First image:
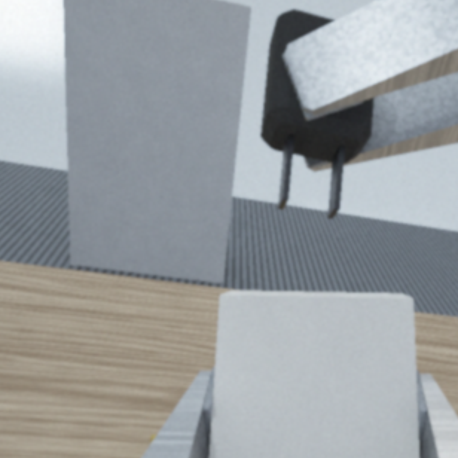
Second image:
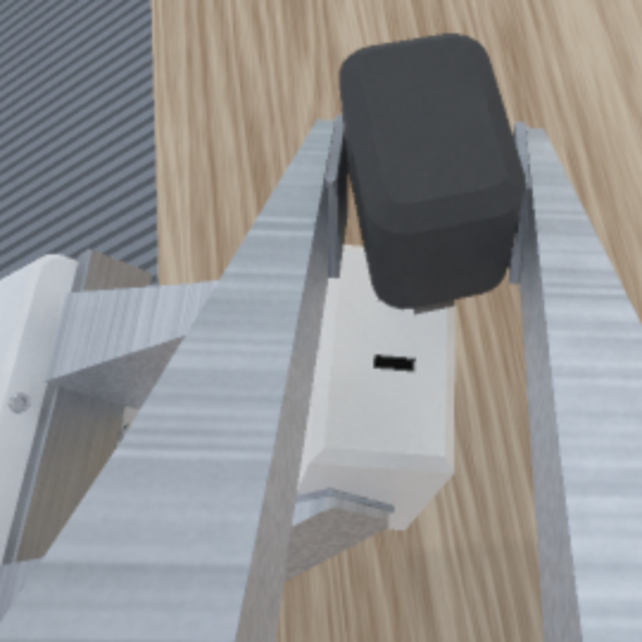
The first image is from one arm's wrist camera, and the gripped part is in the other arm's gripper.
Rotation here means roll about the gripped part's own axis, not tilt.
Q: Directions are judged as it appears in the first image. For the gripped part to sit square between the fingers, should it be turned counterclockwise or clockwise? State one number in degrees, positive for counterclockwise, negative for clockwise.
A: 14
